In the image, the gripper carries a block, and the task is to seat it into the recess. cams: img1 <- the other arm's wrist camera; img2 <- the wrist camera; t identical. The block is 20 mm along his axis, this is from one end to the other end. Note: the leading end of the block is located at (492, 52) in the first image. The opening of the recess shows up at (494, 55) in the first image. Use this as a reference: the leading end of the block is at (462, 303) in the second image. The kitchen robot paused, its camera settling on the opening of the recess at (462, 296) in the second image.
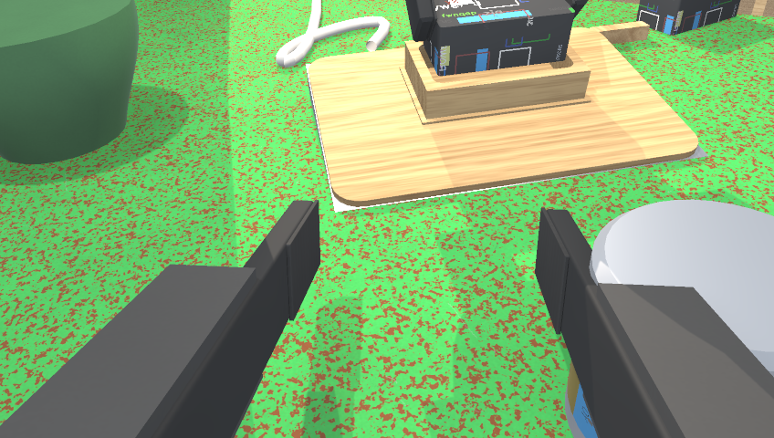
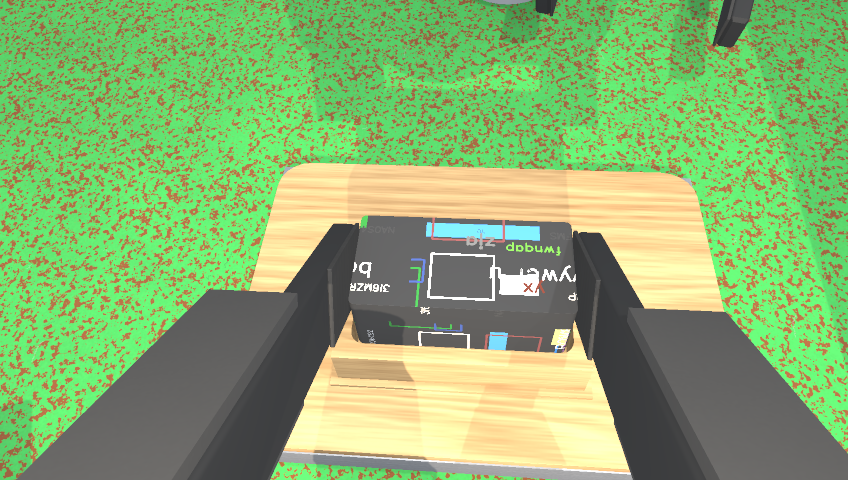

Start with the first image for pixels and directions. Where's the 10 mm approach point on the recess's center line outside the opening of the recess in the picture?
(497, 32)
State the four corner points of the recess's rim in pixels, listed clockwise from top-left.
(416, 45), (547, 29), (576, 66), (435, 84)
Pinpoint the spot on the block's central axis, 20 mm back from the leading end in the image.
(497, 4)
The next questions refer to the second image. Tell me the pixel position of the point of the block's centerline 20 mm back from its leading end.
(463, 261)
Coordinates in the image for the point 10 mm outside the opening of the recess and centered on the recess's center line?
(463, 276)
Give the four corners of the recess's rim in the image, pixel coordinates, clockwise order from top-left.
(364, 245), (567, 253), (574, 354), (349, 343)
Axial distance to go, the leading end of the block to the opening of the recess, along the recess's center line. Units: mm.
0 mm
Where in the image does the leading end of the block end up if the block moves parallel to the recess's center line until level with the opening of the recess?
(462, 303)
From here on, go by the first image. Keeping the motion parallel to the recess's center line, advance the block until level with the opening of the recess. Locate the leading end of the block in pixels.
(492, 52)
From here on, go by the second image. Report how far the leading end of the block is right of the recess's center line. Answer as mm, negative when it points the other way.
0
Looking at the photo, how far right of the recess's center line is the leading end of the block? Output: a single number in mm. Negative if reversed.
0
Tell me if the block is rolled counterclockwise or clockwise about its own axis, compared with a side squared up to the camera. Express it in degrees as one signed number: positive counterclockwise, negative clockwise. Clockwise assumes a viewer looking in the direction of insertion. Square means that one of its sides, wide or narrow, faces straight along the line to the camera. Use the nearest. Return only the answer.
-0.9
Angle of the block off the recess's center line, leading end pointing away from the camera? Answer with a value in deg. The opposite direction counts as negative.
0.1
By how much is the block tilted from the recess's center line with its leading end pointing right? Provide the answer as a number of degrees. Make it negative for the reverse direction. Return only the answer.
-0.1
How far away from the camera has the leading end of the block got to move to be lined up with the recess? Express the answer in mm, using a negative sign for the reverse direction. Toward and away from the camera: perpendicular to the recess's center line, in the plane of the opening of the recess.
2
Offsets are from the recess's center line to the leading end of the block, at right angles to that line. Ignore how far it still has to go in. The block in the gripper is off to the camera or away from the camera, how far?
To the camera, 2 mm.
